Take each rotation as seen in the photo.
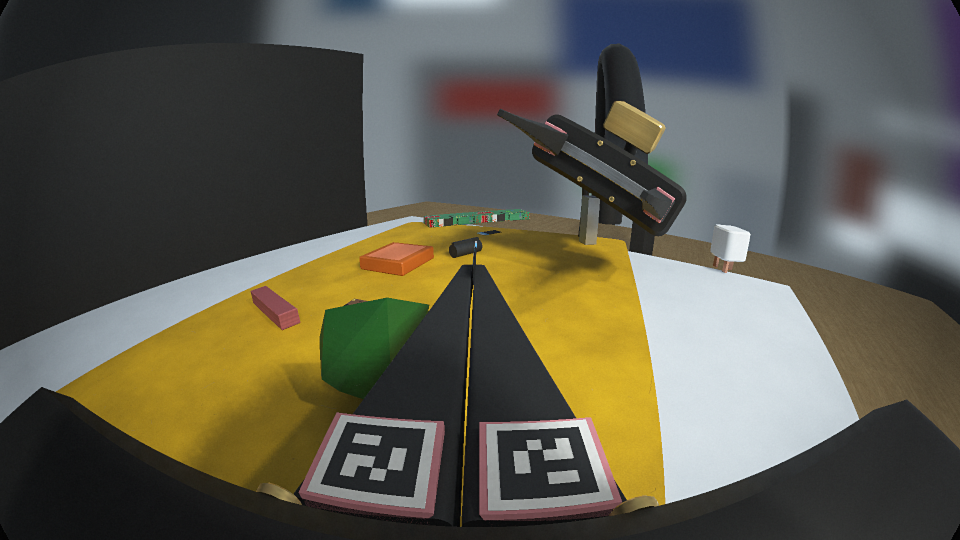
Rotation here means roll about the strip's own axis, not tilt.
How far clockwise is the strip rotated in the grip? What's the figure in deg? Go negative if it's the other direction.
7
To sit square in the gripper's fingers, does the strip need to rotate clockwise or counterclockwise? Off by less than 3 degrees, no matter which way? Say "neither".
counterclockwise
